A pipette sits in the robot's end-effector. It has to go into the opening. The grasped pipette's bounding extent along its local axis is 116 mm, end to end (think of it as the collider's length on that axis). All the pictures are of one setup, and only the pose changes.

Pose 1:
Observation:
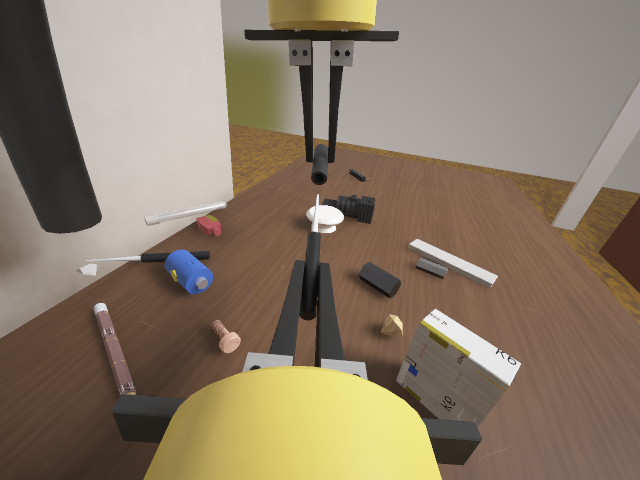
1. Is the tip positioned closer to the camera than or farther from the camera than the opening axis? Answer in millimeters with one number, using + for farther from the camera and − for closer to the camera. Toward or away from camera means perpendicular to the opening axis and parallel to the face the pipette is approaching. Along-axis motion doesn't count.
0.0
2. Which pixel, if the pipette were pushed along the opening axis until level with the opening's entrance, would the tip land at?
(319, 178)
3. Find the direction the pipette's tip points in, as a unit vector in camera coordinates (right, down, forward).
[0.04, -0.71, 0.71]

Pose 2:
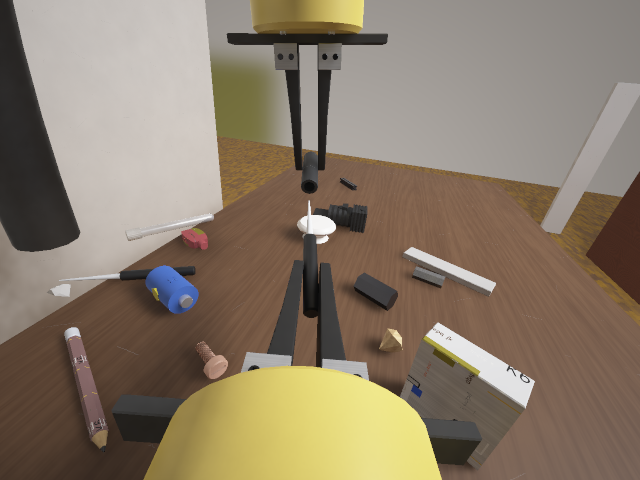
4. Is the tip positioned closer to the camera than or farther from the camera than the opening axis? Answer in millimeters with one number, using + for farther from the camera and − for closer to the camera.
7.9
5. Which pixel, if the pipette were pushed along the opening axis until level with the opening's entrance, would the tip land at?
(309, 194)
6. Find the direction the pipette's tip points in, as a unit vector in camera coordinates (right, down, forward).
[-0.04, -0.65, 0.76]

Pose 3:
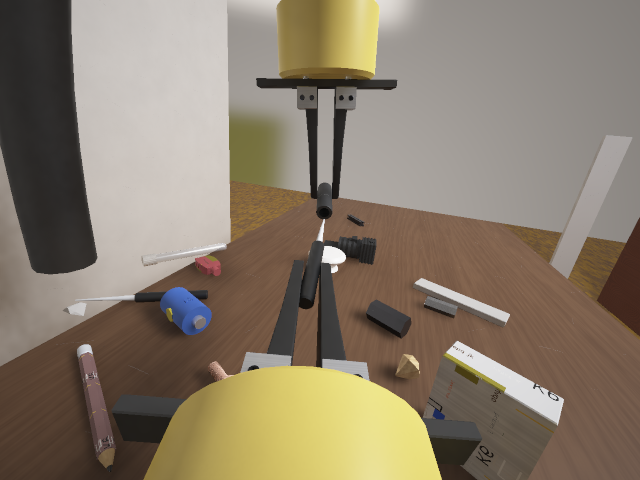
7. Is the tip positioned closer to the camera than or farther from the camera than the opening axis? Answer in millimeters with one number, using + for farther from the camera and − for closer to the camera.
2.5
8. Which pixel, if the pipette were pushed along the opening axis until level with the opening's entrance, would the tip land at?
(324, 215)
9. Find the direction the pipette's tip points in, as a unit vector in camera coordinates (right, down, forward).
[0.10, -0.46, 0.88]

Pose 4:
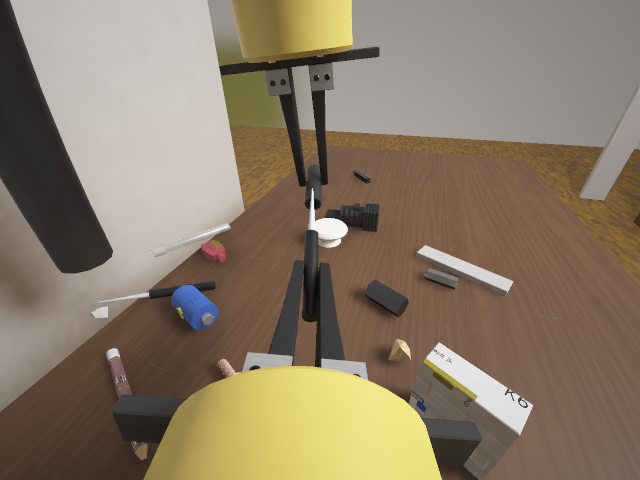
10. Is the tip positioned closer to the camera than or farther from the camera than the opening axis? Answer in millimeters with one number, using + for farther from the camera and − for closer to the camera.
-19.1
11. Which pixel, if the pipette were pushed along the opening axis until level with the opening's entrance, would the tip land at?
(312, 186)
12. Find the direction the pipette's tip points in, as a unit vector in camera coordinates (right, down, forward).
[-0.01, -0.76, 0.65]

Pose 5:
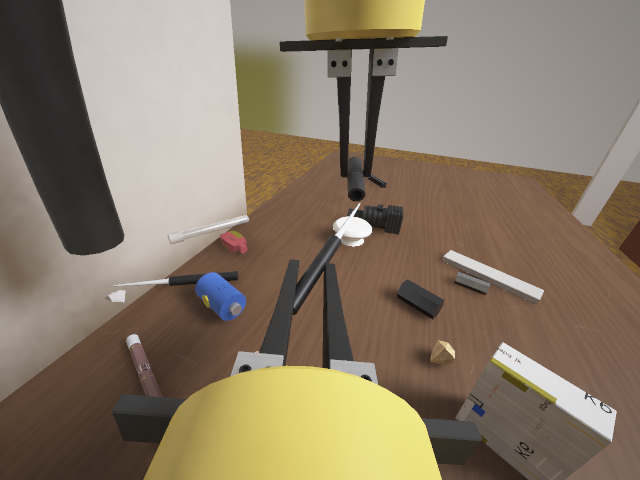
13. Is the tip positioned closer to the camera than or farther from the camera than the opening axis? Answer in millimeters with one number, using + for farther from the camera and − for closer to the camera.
2.1
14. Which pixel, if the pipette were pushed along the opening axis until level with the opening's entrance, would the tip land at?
(359, 196)
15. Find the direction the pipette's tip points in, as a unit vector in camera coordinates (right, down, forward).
[0.44, -0.61, 0.66]

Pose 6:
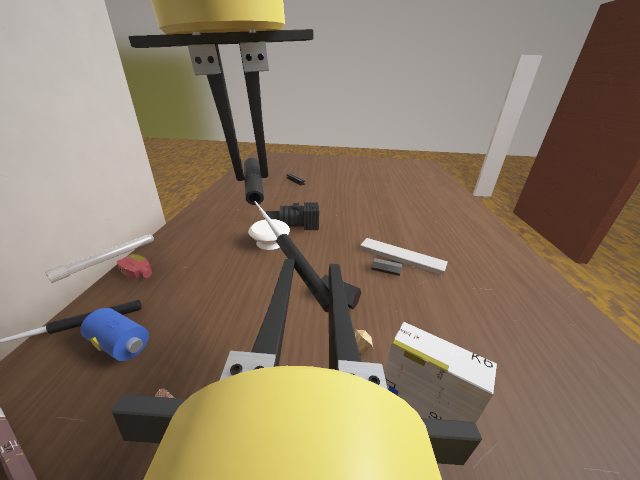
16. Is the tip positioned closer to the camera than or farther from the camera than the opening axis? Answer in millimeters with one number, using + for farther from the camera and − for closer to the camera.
2.7
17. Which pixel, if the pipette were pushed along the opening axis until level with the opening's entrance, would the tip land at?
(254, 200)
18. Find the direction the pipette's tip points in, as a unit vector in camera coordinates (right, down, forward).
[-0.52, -0.61, 0.60]

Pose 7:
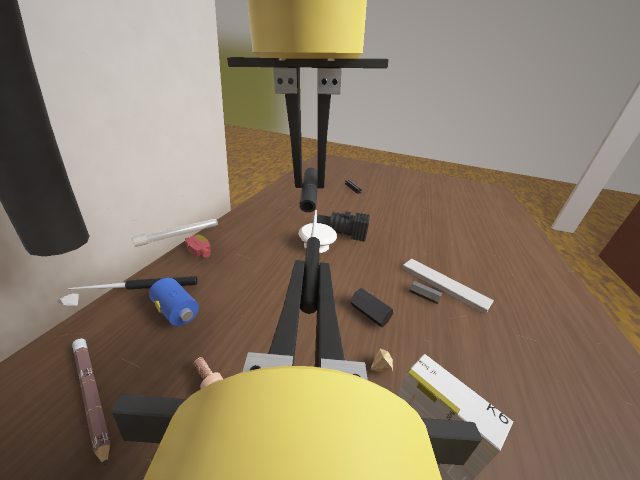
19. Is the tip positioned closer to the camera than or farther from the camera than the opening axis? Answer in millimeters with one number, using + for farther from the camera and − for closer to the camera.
2.1
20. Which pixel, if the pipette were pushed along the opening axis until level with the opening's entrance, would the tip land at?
(315, 209)
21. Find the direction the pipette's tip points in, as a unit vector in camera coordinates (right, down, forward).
[0.02, -0.55, 0.83]

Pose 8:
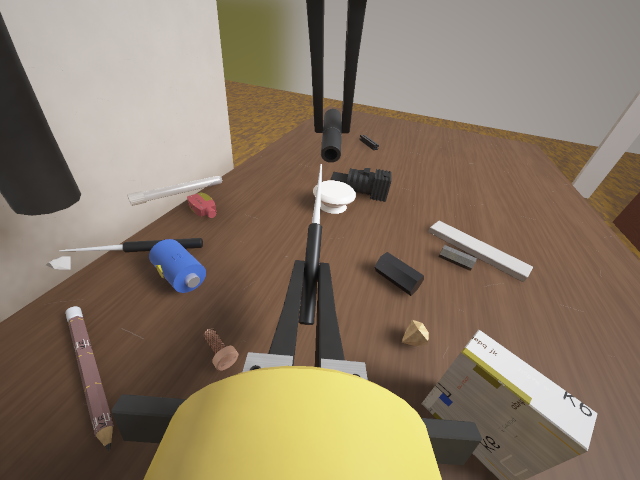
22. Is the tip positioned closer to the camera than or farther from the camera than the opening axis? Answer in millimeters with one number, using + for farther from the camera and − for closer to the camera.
7.2
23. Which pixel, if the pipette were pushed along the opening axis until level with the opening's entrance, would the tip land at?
(321, 161)
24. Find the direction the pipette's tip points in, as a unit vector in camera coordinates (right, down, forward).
[0.08, -0.94, 0.34]
